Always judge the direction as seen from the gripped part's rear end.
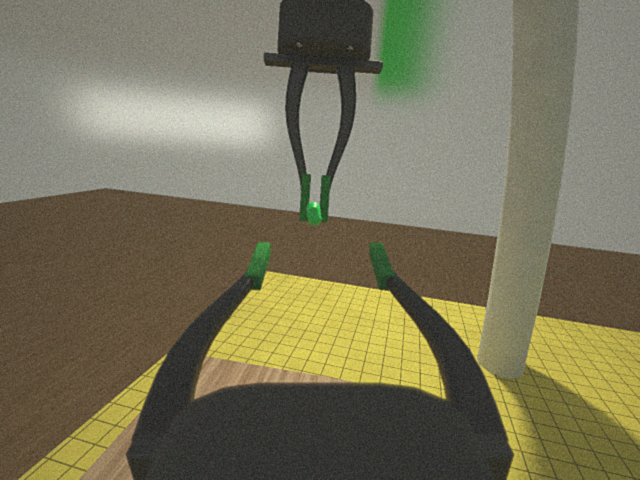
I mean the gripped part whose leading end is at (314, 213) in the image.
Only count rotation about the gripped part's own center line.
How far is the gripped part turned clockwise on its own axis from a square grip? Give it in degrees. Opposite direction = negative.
11.5
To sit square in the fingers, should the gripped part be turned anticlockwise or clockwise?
anticlockwise
